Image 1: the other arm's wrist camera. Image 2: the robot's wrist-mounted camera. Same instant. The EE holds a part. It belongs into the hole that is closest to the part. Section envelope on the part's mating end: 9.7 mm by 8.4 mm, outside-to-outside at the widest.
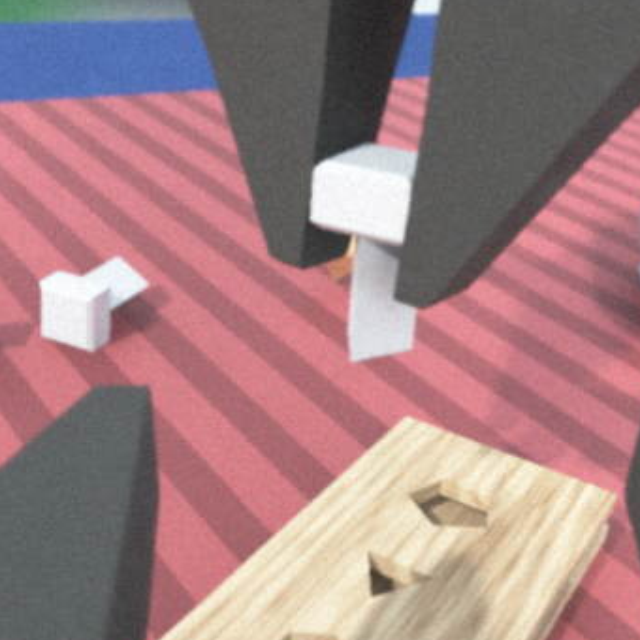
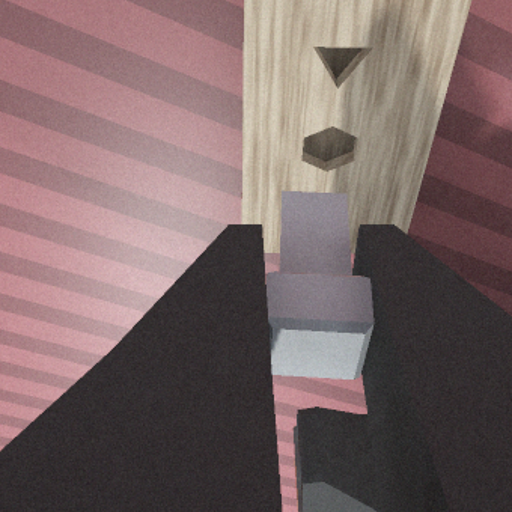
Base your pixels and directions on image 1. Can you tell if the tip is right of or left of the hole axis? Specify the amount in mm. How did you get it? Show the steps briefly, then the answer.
Tip at (369, 350), hole at (390, 574)
Gap along the axis ≈ 34.6 mm
Pushed straight in, it lands at (341, 559)
Its miss has a component of 51.7 px left
Scale that way ≈ 6.89 px/mm
Offset = 51.7 / 6.89 = 7.5 mm
Answer: 7.5 mm left

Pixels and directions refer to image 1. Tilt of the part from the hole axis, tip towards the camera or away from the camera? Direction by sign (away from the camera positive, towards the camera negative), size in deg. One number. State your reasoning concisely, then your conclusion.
If it were straight, the part would be seen about 63° from end-on
It's seen about 65° from end-on
Its tail end leans 65 - 63 = 2° away from the camera, so its tip points towards the camera
Answer: -2

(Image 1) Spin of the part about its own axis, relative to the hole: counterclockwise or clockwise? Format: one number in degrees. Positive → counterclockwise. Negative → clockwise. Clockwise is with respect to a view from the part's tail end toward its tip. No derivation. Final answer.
0

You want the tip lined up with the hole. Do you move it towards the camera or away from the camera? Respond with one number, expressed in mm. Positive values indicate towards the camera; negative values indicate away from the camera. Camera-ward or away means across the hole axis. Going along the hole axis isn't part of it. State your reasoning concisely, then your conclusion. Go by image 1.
Image 1: tip at (369, 350), hole at (390, 574)
Image 2: tip at (312, 201), hole at (341, 61)
Let g be the gap along the axis, d the offset away from image 1's camera, and s the offset to the right in image 1
s ≈ -7.5 mm
In image 1 it looks 28.3 mm out along the axis: 0.79 g + 0.61 d + 0.02 s = 28.3
In image 2 it looks 20.0 mm out along the axis: 0.59 g - 0.8 d - 0.12 s = 20.0
Solving: g = 34.7 mm, d = 1.7 mm
Answer: +1.7

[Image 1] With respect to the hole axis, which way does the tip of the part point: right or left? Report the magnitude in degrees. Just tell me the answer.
3° right

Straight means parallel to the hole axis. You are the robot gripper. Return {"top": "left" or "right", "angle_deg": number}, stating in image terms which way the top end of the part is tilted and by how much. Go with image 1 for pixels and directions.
{"top": "left", "angle_deg": 3}

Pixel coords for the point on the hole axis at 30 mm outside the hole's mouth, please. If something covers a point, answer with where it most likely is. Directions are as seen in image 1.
(420, 395)

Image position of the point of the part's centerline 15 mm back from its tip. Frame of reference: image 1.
(378, 245)

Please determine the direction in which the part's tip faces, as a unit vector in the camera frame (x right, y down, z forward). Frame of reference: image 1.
[-0.04, 0.91, 0.40]

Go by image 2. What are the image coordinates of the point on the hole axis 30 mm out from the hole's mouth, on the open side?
(360, 175)

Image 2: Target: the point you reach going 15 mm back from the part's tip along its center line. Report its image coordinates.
(313, 281)

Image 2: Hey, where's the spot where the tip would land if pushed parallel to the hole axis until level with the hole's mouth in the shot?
(300, 67)
